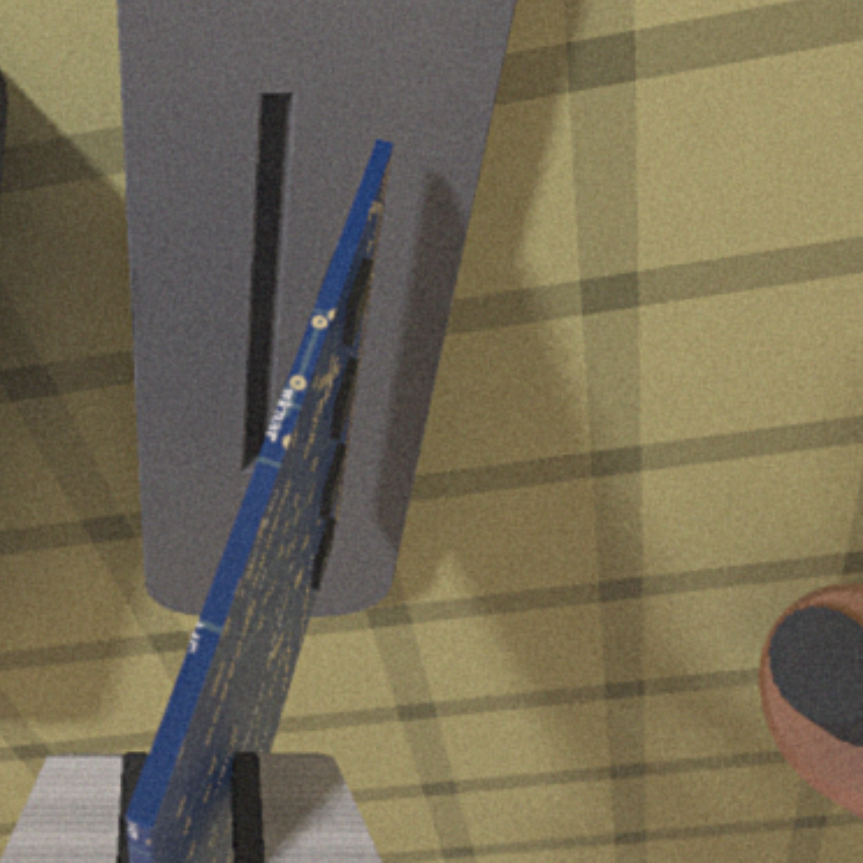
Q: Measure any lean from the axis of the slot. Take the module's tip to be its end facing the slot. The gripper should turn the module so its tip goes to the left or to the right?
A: So the tip goes to the left.

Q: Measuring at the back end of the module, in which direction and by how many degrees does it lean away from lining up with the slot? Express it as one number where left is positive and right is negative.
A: +21°

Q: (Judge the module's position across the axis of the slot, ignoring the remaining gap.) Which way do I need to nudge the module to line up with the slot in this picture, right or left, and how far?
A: Left, 10 mm

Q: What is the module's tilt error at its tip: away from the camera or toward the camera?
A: The tip is off by 3° away from the camera.

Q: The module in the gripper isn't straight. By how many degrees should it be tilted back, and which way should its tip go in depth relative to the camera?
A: 3°, tip toward the camera

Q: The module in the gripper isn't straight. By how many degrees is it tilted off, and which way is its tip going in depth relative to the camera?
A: 3°, tip away from the camera
